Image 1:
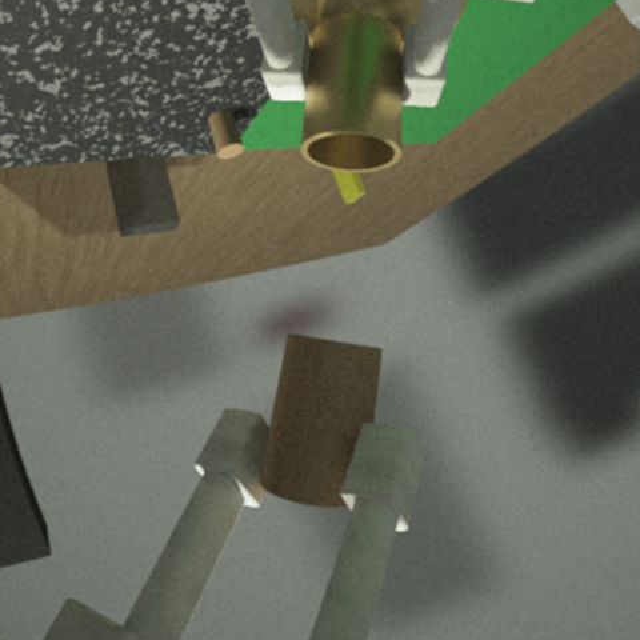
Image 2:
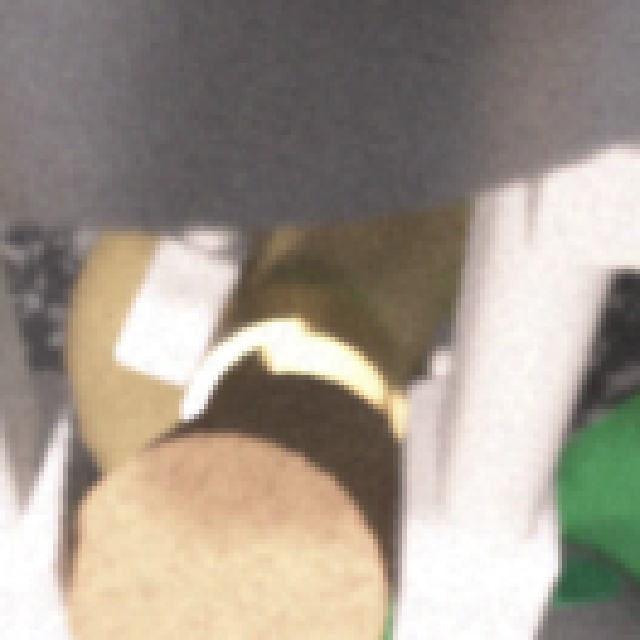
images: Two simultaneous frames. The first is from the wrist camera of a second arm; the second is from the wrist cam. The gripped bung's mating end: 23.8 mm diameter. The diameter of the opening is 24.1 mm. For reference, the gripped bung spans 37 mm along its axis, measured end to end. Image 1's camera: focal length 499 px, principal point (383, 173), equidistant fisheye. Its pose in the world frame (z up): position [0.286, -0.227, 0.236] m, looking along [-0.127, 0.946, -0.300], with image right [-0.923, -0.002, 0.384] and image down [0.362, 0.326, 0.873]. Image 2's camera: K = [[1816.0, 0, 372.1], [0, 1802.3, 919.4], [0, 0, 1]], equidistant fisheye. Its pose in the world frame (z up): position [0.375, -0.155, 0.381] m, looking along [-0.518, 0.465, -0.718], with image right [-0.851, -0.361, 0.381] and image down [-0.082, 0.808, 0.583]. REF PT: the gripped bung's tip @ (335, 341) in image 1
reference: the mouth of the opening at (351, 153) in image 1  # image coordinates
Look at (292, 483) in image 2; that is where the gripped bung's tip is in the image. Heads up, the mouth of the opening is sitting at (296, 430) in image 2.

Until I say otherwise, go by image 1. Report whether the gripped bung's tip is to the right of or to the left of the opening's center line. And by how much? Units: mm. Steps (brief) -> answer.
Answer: Tip at (335, 341), opening at (351, 153)
Gap along the axis ≈ 50.7 mm
Pushed straight in, it lands at (343, 145)
Its miss has a component of 7.9 px left
Scale that way ≈ 3.71 px/mm
Offset = 7.9 / 3.71 = 2.1 mm
Answer: 2.1 mm left

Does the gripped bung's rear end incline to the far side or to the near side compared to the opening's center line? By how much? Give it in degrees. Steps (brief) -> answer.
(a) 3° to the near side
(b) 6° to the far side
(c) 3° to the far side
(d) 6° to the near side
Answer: If it were straight, the gripped bung would be seen about 88° from end-on
It's seen about 91° from end-on
Its rear end leans 91 - 88 = 3° to the far side, so its tip points to the near side
Answer: c

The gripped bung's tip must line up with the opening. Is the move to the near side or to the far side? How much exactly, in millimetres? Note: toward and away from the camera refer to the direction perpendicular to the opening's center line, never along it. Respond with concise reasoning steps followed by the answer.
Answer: Tip at (335, 341), opening at (351, 153)
Gap along the axis ≈ 50.7 mm
Pushed straight in, it lands at (343, 145)
Its miss has a component of 7.9 px to the near side
Scale that way ≈ 1.54 px/mm
Offset = 7.9 / 1.54 = 5.1 mm
Answer: 5.1 mm to the far side

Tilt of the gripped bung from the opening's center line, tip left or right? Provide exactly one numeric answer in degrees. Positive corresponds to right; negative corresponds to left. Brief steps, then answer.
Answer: Tip at (335, 341)
30 mm back along its center line: (316, 461)
If it were straight, that would be at (332, 465)
The difference has a component of 15.8 px left
At about 4.29 px/mm, that's 15.8 / 4.29 = 3.7 mm
Its rear end leans asin(3.7 / 30) = 7° that way, so its tip points right
Answer: 7
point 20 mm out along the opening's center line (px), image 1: (347, 223)
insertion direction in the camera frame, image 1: [0.02, -0.93, 0.37]
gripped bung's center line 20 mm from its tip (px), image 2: (257, 537)
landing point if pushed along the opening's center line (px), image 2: (298, 387)
